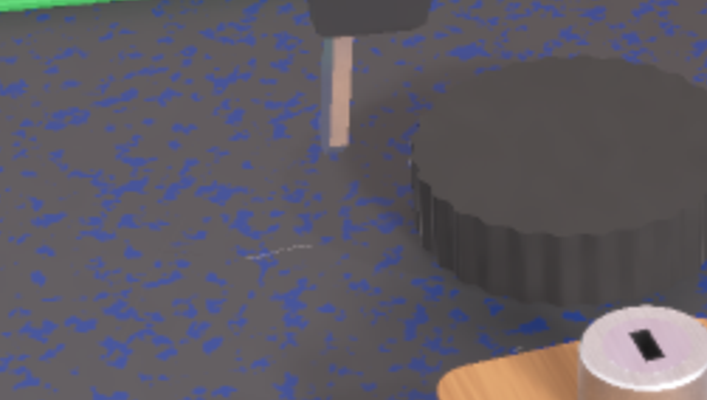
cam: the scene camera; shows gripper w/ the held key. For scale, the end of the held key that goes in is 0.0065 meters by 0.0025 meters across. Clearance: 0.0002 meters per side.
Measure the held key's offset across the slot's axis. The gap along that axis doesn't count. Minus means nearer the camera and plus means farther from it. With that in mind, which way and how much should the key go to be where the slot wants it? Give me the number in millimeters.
-8.5 mm
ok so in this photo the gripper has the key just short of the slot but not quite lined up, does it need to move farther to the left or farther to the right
farther to the right
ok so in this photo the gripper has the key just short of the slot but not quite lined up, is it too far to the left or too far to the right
too far to the left
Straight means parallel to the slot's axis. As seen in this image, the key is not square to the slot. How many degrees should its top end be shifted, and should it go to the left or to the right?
6 degrees, to the left
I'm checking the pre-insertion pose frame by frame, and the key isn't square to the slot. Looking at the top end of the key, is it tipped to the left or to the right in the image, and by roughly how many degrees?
To the right, about 6°
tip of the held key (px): (331, 149)
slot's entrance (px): (646, 345)
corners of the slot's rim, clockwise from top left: (628, 333), (648, 328), (665, 357), (645, 362)
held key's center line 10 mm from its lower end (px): (334, 89)
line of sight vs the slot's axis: 52°
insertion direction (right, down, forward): [0.06, 0.77, 0.64]
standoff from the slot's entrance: 29.0 mm
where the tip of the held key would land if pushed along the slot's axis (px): (346, 320)
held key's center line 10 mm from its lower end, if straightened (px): (326, 85)
